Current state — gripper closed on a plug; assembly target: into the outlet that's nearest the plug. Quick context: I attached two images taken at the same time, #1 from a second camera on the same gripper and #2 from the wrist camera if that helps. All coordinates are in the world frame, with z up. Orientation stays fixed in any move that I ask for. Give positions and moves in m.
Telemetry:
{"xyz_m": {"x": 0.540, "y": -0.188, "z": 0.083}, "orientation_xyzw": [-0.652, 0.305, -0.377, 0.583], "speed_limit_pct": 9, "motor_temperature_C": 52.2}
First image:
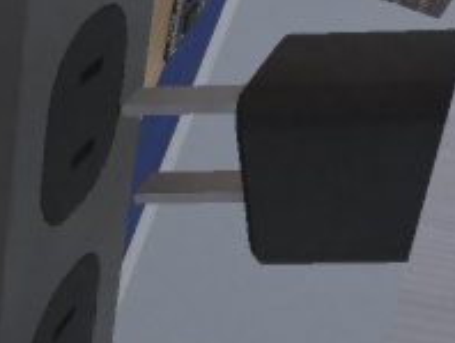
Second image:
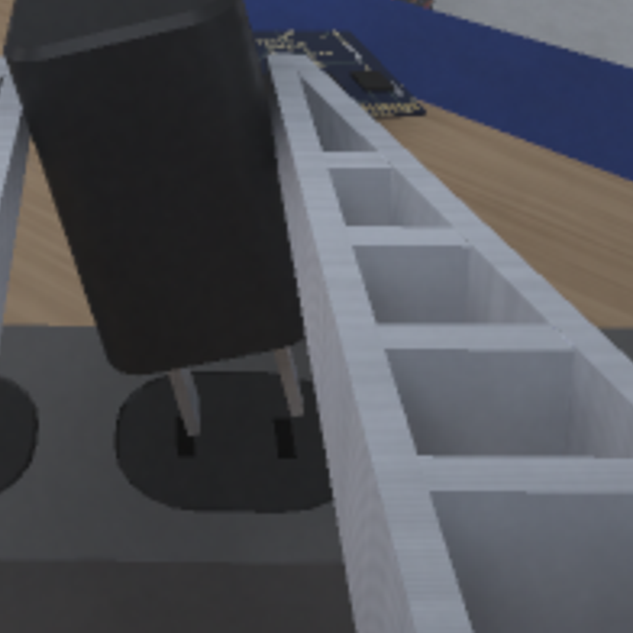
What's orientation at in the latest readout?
[-0.652, 0.305, -0.377, 0.583]
